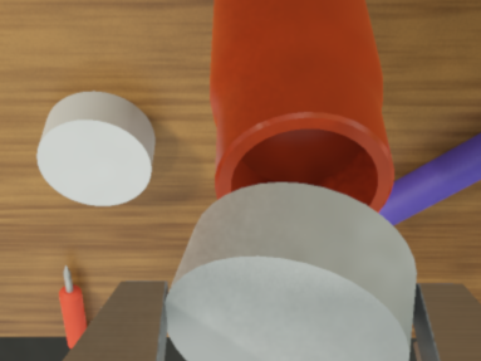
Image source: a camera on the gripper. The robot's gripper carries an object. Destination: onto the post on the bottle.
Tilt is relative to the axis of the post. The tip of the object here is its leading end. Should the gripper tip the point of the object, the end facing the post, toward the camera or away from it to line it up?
Toward the camera

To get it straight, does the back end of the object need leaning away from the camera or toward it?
Away from the camera

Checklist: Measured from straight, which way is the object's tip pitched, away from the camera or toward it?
The tip is pitched 2° away from the camera.

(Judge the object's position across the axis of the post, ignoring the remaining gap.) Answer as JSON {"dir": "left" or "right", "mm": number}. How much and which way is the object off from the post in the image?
{"dir": "left", "mm": 1.8}

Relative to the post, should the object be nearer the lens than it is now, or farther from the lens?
Farther

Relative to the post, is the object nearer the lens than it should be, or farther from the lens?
Nearer

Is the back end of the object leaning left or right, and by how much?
Left, 13°

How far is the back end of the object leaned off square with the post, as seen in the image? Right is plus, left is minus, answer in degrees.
-13°
